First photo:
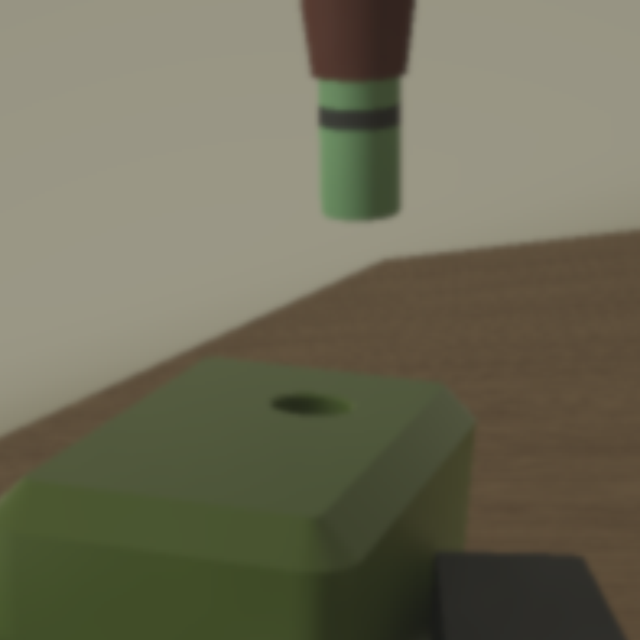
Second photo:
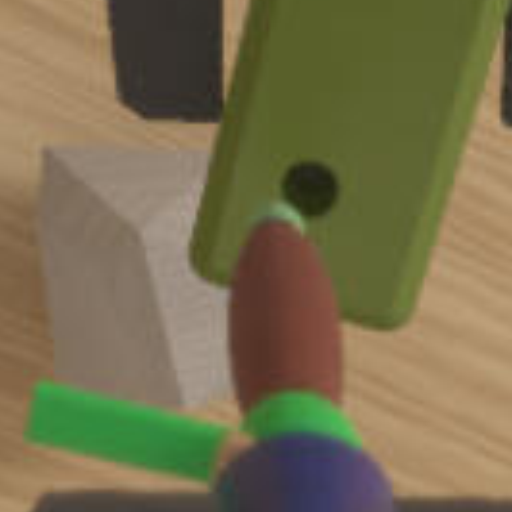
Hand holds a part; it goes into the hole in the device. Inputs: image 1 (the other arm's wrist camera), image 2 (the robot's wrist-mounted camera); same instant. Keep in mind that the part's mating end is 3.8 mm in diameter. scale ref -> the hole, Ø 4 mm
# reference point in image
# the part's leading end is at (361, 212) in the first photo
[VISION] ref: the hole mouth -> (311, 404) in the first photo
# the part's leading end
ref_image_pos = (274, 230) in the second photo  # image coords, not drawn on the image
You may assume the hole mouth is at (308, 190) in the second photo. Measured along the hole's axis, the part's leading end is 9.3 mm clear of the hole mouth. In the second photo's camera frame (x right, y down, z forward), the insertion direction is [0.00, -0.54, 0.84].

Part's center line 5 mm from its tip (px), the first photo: (359, 101)
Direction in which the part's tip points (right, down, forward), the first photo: [0.03, 0.86, 0.51]
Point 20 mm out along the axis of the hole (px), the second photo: (297, 288)
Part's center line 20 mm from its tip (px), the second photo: (282, 319)
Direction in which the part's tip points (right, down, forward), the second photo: [-0.07, -0.49, 0.87]
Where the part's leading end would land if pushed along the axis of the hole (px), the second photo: (281, 188)
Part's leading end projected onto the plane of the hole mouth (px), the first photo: (350, 406)

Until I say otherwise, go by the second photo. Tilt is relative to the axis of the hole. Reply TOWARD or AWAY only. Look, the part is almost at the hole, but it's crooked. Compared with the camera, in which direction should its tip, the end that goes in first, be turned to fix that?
TOWARD

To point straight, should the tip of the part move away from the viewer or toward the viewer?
toward

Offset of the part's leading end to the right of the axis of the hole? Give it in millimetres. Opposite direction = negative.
-2

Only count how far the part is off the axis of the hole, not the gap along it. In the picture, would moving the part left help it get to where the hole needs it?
No

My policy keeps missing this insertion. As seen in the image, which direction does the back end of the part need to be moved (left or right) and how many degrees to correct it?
Left, 3.6 degrees
